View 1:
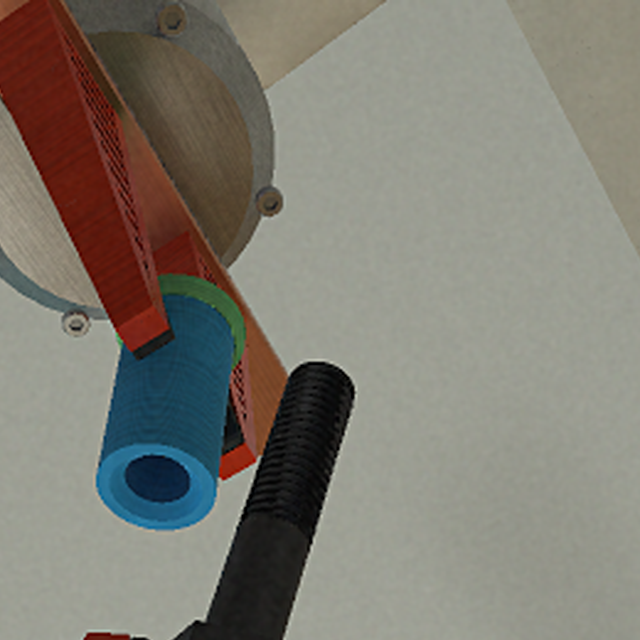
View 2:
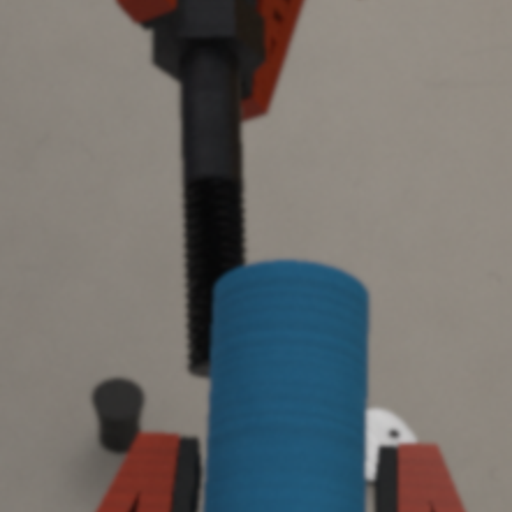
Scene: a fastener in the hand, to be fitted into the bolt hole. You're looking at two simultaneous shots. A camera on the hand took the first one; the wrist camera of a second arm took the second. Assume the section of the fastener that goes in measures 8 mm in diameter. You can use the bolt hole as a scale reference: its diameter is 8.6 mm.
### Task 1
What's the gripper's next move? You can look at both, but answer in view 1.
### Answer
Tilt the fastener's back end 10.0° right, pivoting on its tip. Move the fastener 18.3 mm left and 22.8 mm to the far side. Then slide it straight in.
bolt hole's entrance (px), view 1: (156, 488)
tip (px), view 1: (321, 387)
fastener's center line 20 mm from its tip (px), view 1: (280, 517)
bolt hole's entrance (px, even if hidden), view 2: (291, 297)
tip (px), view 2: (218, 372)
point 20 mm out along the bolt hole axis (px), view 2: (298, 120)
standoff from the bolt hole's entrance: 3.5 mm
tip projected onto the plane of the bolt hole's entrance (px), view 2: (217, 398)
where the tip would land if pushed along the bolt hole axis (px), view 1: (323, 366)
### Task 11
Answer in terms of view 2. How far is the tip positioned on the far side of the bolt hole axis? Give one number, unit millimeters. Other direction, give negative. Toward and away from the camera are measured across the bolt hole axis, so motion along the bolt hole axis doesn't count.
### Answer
28.2
